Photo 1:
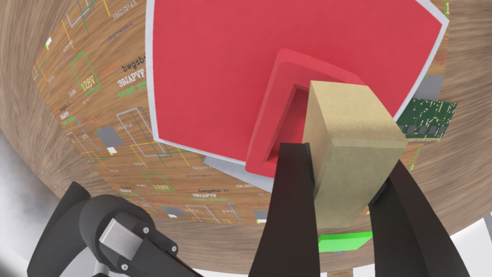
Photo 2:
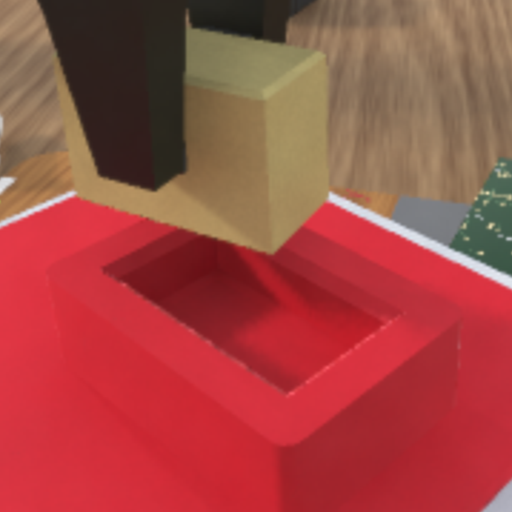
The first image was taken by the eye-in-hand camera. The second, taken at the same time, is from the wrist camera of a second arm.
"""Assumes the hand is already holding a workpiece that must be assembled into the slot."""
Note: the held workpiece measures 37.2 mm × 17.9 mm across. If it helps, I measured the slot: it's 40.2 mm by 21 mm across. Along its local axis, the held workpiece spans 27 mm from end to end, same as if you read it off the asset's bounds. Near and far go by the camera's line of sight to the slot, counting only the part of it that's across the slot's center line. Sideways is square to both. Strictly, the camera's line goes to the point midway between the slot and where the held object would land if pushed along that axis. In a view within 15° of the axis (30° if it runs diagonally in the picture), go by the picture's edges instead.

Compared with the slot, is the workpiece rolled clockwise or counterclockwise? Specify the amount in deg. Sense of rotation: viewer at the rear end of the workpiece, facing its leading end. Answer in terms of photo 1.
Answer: Counterclockwise, 16°
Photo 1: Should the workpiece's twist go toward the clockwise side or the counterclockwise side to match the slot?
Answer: clockwise
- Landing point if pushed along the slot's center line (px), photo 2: (206, 250)
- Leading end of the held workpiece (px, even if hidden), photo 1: (328, 131)
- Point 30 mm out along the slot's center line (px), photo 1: (309, 203)
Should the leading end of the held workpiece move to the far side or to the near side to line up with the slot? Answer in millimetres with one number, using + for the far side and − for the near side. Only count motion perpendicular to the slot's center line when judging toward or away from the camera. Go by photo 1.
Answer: +9.2
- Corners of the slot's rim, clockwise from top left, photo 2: (115, 268), (214, 218), (387, 313), (287, 383)
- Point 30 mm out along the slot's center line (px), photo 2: (234, 117)
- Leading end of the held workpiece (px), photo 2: (202, 202)
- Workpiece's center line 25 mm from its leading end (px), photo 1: (344, 194)
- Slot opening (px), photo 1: (303, 139)
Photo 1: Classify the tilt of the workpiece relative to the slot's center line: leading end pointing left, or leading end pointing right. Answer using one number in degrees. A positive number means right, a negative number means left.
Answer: 0
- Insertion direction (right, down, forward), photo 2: [0.01, 0.87, 0.49]
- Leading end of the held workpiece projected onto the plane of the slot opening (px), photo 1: (323, 116)
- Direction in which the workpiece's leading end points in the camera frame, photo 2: [0.01, 0.87, 0.49]
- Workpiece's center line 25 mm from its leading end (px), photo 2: (188, 59)
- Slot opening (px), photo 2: (246, 289)
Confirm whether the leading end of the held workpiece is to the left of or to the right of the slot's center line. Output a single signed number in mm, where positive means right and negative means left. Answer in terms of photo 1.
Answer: +10.0
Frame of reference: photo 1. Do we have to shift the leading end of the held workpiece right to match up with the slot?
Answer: No
